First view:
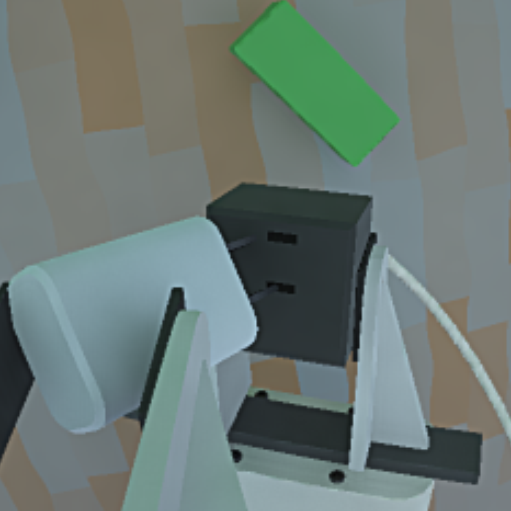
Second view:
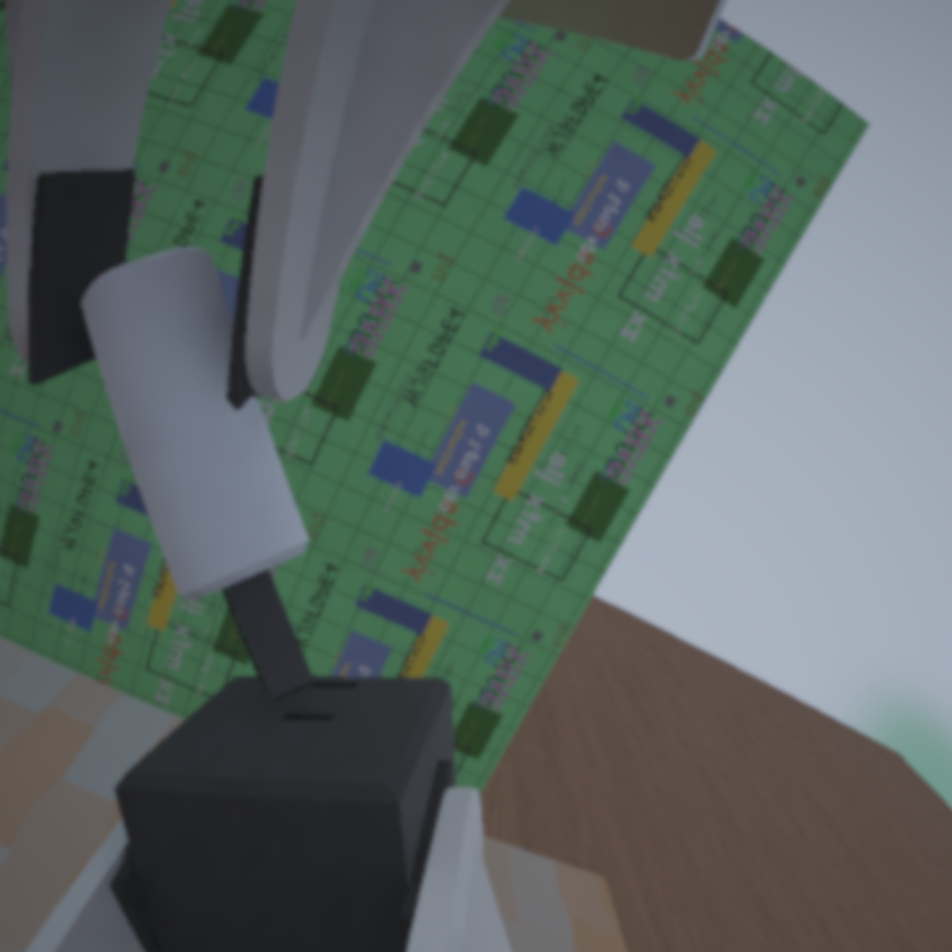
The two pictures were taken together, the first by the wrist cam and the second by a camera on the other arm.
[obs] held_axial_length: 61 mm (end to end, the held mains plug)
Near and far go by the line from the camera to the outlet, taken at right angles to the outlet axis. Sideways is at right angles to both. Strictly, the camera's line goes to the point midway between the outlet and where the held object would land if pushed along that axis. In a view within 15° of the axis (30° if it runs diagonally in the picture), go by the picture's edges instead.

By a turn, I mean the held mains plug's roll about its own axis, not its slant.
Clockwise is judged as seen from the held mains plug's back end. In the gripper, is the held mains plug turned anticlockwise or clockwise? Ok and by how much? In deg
Anticlockwise, 29 deg
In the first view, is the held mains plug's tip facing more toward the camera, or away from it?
Away
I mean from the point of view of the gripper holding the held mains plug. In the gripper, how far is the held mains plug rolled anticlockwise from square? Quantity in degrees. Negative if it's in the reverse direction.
29
